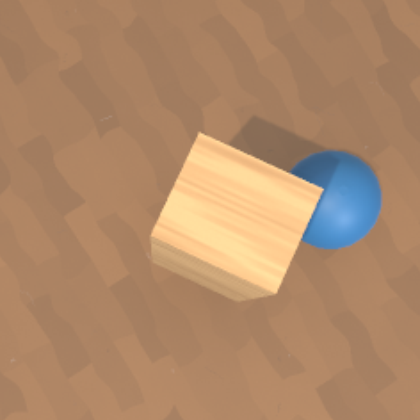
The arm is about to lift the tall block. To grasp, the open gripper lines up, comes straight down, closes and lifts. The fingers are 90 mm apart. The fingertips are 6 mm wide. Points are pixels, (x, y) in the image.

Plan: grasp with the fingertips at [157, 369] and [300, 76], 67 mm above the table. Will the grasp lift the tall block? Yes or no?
Yes
